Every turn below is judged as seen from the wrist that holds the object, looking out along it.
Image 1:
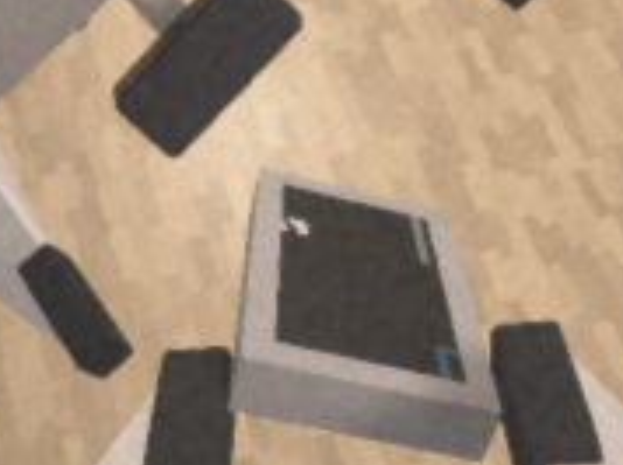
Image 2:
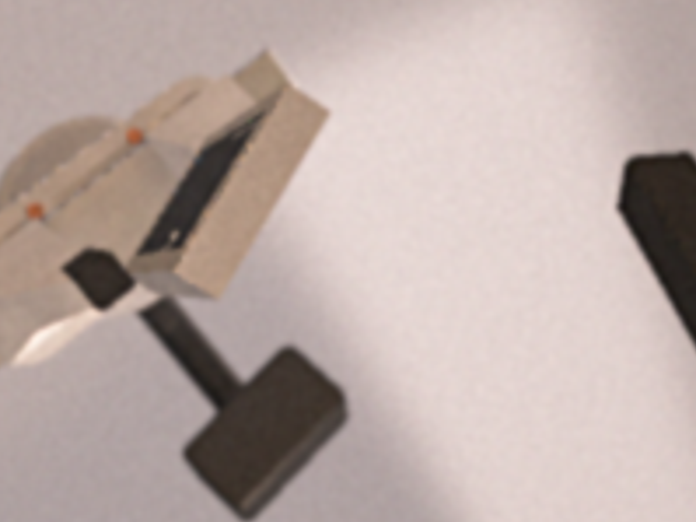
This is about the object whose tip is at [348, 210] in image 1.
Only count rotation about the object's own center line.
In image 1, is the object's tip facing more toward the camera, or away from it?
Away
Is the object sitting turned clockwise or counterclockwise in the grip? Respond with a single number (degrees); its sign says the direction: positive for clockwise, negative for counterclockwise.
20
